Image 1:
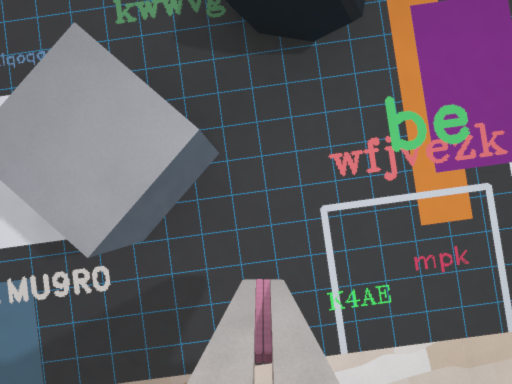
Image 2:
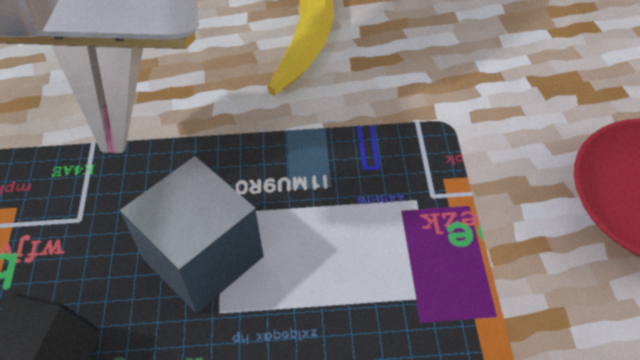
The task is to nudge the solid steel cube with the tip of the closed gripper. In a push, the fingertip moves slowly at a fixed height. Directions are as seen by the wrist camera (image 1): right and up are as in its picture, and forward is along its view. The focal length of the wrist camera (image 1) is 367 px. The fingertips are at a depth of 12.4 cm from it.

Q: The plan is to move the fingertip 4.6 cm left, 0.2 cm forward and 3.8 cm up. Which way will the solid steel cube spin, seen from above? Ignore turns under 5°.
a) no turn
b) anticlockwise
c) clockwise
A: a

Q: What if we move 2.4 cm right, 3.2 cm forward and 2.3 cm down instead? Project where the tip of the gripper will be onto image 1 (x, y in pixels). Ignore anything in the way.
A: [317, 317]

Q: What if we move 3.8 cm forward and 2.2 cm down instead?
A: [261, 311]

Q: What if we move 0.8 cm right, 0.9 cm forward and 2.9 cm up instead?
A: [284, 196]

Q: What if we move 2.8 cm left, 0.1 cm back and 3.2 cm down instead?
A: [180, 379]

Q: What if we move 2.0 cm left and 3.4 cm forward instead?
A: [216, 264]

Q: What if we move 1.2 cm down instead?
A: [263, 319]
